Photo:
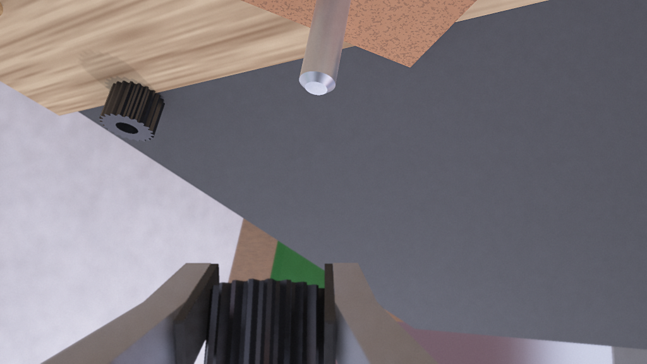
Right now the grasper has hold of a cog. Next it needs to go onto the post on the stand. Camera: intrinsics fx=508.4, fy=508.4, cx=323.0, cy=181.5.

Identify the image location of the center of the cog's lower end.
(269, 291)
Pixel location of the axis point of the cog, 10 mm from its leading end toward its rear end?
(266, 342)
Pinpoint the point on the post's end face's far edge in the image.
(314, 94)
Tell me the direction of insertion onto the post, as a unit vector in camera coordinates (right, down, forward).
[0.16, -0.90, 0.40]
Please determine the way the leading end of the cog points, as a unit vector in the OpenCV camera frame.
[0.00, -0.92, 0.40]
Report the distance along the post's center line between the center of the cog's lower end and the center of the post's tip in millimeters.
50.1 mm
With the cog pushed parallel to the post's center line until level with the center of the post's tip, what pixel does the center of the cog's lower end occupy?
(311, 86)
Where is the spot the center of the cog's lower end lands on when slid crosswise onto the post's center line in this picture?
(275, 292)
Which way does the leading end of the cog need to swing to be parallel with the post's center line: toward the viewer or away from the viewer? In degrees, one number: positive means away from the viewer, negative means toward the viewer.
-1
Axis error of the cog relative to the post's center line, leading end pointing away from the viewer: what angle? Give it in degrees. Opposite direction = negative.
1
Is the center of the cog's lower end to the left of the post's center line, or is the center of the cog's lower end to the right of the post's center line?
Left
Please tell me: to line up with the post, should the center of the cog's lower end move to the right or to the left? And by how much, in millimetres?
Right, 1.3 mm
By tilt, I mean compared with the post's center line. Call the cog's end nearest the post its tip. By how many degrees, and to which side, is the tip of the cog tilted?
9° to the left
